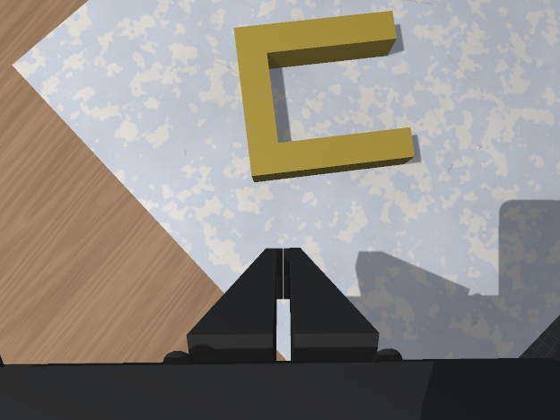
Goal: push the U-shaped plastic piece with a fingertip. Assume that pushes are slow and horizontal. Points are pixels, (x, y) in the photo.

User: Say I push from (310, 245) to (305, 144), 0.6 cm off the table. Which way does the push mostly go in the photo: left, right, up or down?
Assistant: up

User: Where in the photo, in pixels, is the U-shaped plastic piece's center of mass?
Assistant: (307, 100)

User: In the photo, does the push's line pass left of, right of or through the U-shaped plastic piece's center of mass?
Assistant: Through it

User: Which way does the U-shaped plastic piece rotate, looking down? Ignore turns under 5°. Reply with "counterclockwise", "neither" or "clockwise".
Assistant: neither
